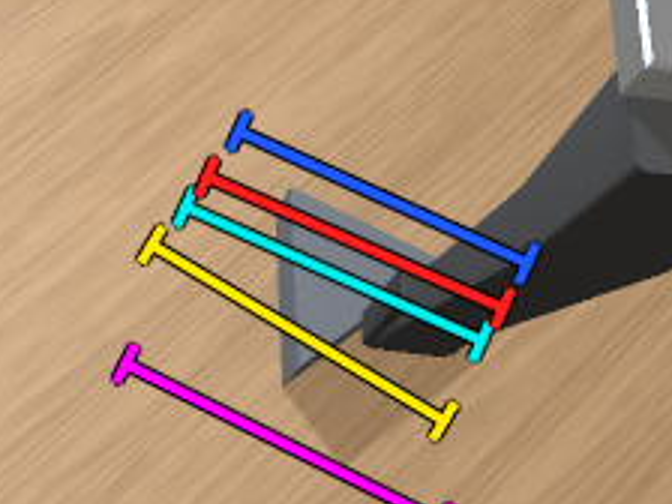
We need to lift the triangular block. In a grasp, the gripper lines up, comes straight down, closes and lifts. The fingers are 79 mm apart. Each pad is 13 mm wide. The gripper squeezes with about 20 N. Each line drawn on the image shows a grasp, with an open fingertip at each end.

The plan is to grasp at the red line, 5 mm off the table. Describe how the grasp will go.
It's held firmly, and lifts cleanly.
